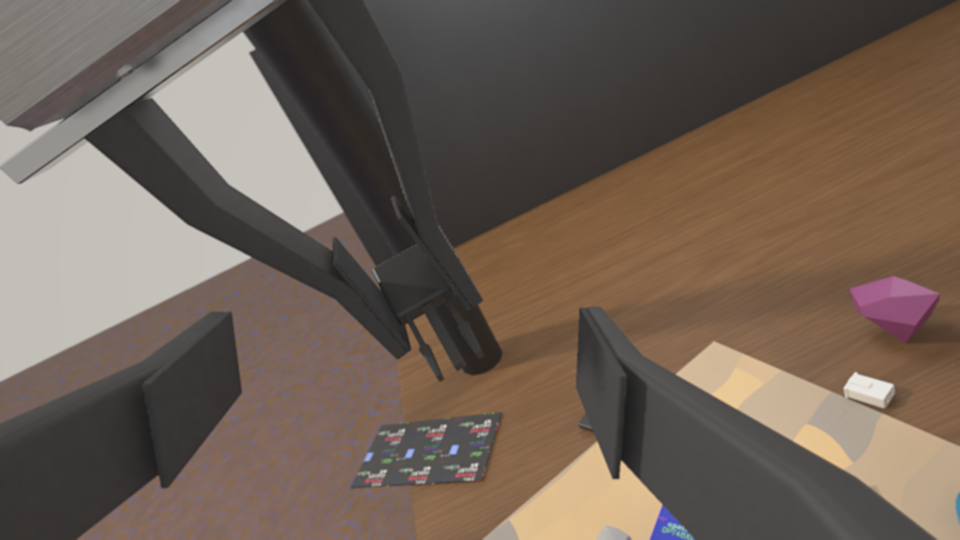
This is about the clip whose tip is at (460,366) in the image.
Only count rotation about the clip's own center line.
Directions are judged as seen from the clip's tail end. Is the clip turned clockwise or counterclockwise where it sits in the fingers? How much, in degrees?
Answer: 9° counterclockwise
